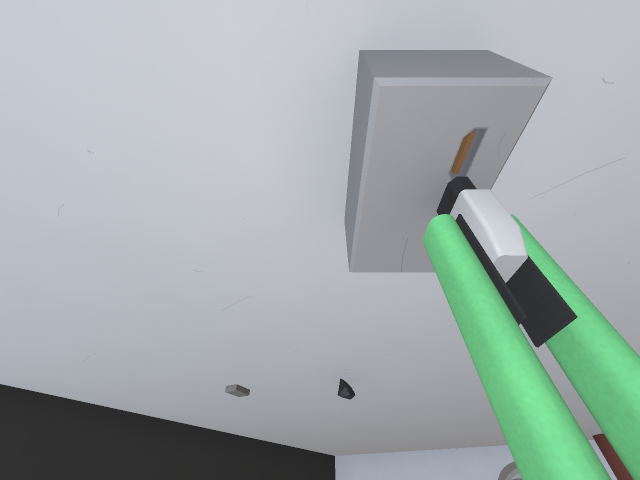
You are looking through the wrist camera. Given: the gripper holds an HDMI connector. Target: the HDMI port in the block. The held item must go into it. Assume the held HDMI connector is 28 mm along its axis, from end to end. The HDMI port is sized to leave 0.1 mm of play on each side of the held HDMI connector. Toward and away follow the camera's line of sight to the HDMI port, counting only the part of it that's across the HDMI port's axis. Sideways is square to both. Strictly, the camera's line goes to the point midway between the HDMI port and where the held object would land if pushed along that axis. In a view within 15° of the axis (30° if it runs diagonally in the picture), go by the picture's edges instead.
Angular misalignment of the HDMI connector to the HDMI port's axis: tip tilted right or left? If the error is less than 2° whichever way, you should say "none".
none
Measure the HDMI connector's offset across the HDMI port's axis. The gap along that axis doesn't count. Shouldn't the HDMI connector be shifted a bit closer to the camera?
Yes
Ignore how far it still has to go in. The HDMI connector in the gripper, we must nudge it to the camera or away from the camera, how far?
To the camera, 8.0 mm.
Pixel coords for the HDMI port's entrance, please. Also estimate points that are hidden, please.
(465, 156)
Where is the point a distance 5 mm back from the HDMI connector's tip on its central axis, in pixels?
(455, 208)
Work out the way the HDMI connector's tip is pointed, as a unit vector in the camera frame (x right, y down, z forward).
[0.01, -0.71, 0.71]
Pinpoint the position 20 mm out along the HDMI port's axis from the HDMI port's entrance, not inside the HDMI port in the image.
(503, 203)
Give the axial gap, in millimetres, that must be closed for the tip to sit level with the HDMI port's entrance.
1.8 mm
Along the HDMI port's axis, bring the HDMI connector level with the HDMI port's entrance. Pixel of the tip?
(447, 193)
